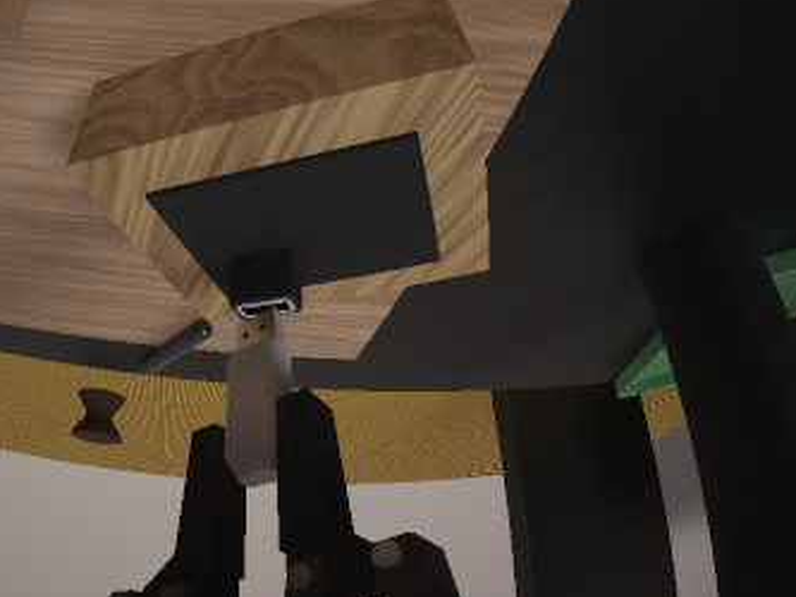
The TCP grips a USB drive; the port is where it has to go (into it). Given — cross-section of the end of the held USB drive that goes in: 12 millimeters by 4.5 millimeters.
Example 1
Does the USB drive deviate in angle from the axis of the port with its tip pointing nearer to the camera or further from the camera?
further
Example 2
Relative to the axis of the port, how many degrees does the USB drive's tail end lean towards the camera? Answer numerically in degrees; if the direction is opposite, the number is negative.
17
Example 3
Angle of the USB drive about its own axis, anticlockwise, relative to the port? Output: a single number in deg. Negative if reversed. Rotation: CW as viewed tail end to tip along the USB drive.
16
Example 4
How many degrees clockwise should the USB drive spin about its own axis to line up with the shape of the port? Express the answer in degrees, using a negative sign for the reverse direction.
16
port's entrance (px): (265, 308)
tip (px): (259, 320)
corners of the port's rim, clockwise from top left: (239, 307), (285, 300), (291, 309), (246, 315)
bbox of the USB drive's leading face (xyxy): [236, 305, 283, 333]
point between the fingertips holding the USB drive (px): (260, 422)
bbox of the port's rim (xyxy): [239, 300, 291, 315]
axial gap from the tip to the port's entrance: 3.3 mm
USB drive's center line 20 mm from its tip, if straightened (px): (258, 391)
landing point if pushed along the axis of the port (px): (260, 309)
